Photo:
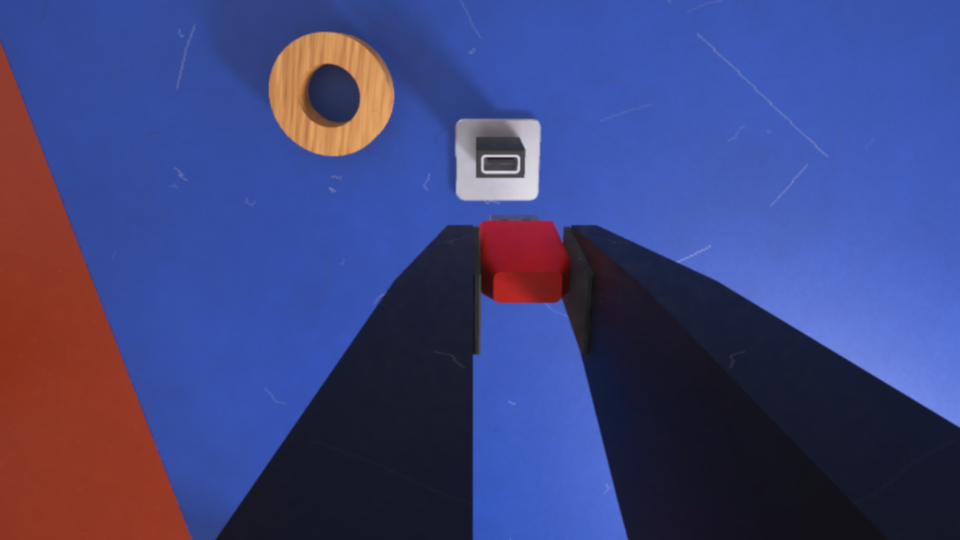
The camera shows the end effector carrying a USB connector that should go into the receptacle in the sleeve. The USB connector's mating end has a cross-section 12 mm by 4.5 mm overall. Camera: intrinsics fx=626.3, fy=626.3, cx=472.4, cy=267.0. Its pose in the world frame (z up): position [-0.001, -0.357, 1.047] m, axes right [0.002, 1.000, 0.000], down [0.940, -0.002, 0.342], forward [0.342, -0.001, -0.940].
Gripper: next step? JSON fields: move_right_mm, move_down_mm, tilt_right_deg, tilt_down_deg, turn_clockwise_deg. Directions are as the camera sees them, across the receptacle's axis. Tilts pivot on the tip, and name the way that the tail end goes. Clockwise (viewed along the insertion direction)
{"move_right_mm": 0.0, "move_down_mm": -0.2, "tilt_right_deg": 0, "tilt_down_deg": 0, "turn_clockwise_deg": 0}
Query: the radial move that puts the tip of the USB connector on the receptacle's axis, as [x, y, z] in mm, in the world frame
[-0.2, 0.0, 0.0]
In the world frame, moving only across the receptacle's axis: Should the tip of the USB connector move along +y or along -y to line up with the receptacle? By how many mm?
0 mm
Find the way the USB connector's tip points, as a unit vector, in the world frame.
[0.00, 0.00, -1.00]
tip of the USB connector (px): (513, 223)
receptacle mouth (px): (500, 164)
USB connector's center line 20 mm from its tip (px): (519, 248)
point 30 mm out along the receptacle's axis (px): (504, 181)
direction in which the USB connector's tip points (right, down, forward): [0.00, -0.34, 0.94]
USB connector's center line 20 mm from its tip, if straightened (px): (519, 247)
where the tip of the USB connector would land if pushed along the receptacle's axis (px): (500, 164)
